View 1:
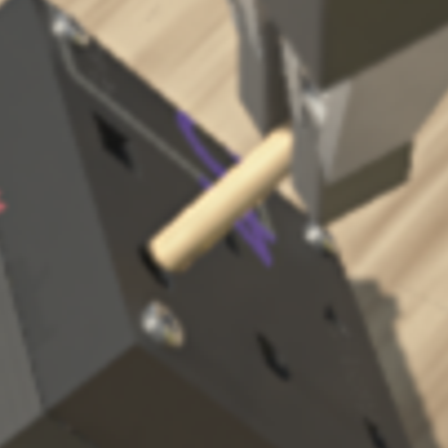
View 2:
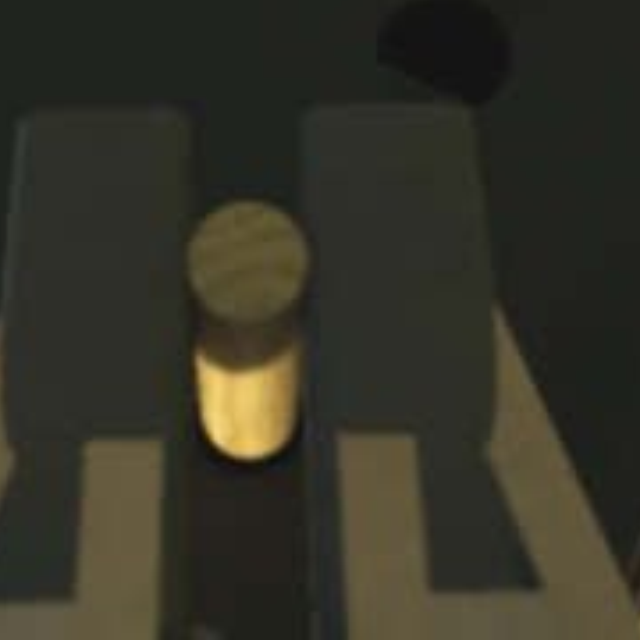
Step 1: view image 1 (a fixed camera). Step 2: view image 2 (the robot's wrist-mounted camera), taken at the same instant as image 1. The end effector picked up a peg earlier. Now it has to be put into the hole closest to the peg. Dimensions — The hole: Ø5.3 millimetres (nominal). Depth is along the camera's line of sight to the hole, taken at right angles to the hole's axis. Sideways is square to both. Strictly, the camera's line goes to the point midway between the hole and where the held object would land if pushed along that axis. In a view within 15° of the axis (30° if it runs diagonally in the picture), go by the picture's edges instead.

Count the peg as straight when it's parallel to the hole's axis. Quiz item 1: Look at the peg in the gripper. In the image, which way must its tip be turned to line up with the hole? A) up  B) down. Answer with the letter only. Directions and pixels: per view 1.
A

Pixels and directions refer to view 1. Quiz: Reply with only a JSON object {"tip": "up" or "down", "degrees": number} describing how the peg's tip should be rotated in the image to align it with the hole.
{"tip": "up", "degrees": 4}

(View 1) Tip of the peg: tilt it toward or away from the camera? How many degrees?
Toward, 9°
